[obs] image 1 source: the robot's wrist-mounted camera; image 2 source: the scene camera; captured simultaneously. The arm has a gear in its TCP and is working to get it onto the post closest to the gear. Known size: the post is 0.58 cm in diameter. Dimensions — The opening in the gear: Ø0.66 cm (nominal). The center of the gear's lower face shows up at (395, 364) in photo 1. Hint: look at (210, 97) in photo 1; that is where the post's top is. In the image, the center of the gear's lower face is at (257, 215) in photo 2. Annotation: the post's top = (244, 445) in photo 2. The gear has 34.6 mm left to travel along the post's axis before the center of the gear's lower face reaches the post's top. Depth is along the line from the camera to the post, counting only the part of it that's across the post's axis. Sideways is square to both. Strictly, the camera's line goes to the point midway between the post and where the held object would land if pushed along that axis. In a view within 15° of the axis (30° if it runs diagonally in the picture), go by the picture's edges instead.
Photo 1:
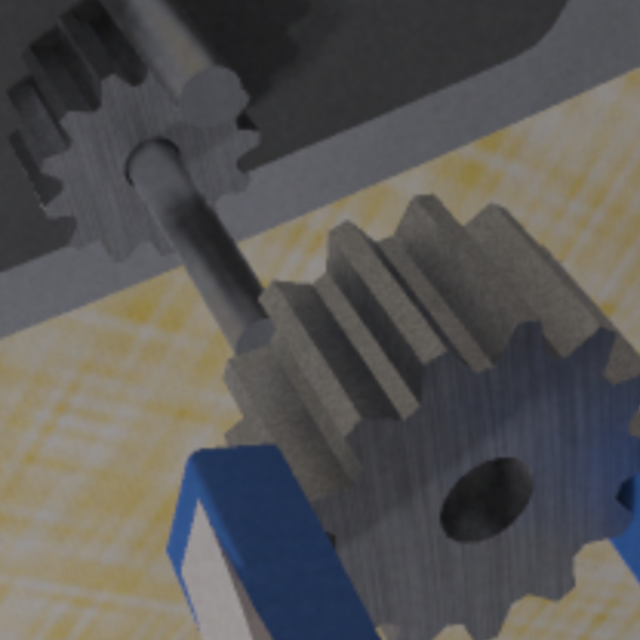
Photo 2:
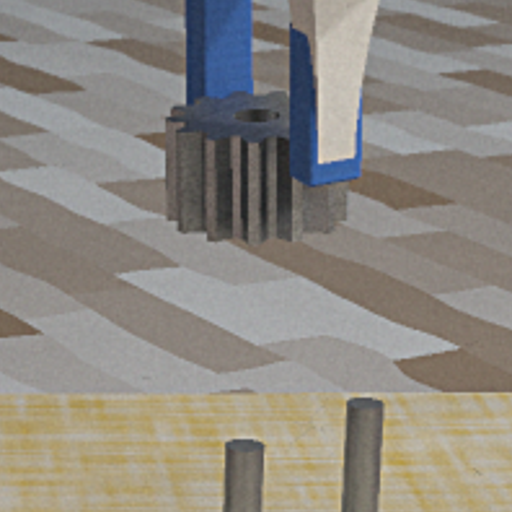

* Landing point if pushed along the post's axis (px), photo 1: (215, 106)
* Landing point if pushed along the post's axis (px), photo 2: (248, 443)
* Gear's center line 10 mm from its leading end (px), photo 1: (456, 453)
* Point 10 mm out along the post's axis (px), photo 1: (256, 160)

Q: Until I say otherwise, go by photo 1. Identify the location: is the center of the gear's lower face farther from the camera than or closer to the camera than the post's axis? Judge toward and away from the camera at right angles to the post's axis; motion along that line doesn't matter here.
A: Farther

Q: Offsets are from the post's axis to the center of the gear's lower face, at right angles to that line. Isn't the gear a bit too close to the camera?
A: No
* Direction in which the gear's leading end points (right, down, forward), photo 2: [0.05, 0.93, 0.37]
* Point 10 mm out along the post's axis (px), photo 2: (247, 380)
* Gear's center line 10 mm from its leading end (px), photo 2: (256, 148)

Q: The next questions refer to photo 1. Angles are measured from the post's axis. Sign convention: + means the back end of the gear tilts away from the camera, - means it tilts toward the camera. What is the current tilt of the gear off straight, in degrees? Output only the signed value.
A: -5

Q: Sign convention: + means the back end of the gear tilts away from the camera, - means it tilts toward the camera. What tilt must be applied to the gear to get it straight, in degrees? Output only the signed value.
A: +5

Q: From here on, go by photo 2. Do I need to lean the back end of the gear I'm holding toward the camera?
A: No.
